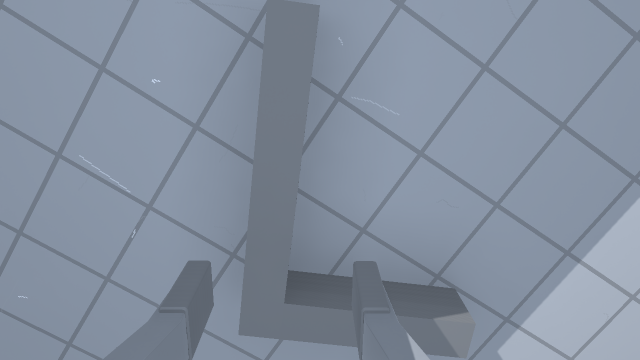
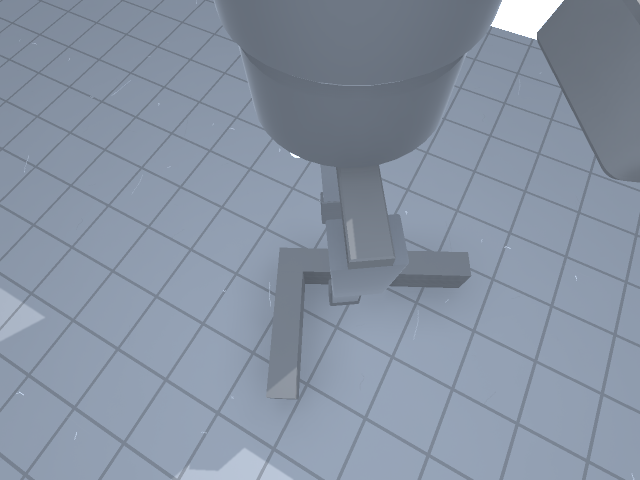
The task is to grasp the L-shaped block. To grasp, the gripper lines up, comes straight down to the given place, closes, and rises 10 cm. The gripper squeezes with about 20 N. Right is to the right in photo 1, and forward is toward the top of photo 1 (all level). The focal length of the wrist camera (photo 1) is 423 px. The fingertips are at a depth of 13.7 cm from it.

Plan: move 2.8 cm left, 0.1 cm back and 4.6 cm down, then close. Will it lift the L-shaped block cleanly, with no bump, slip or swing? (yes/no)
no
